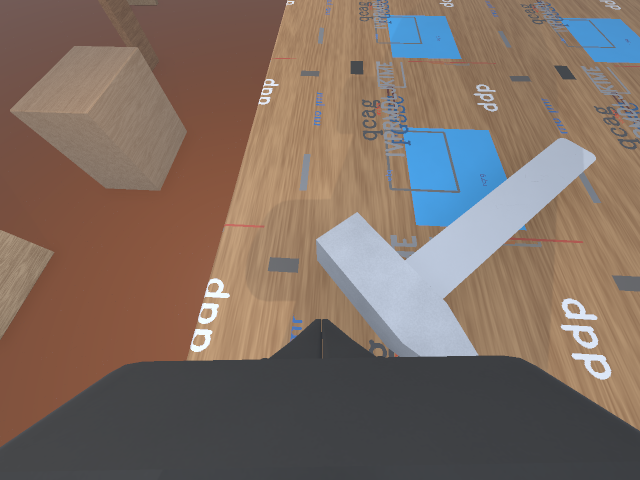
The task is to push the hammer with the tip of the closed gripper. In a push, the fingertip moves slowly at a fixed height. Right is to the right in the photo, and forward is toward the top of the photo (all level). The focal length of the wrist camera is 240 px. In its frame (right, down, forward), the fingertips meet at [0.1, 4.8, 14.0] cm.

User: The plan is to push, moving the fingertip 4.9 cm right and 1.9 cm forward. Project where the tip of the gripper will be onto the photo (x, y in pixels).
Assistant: [400, 290]

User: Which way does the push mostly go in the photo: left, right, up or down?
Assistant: right

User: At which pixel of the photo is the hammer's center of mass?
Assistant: [400, 288]

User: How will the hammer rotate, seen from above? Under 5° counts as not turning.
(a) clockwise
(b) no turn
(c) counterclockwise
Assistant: b

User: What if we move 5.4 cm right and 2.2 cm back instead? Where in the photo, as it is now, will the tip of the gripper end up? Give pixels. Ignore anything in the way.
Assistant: [421, 365]

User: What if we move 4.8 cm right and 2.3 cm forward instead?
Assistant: [398, 283]
